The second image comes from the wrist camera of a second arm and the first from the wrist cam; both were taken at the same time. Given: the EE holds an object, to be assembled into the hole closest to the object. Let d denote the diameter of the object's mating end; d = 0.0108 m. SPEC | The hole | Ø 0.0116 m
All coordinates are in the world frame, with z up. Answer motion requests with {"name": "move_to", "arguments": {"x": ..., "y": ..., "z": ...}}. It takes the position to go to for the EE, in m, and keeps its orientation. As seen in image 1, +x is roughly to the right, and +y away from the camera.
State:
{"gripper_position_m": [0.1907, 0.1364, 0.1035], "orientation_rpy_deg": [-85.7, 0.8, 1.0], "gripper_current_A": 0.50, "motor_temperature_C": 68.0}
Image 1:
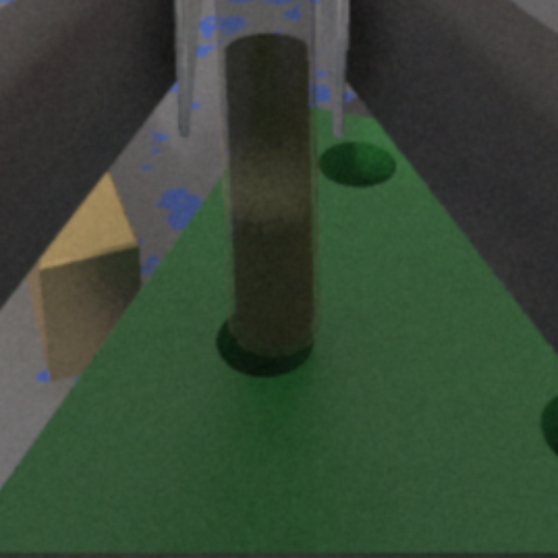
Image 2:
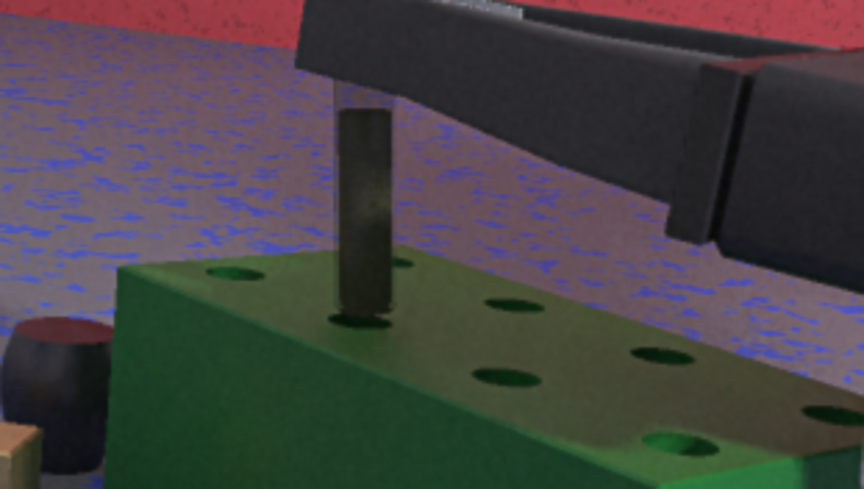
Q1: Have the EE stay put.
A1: {"name": "move_to", "arguments": {"x": 0.1907, "y": 0.1364, "z": 0.1035}}
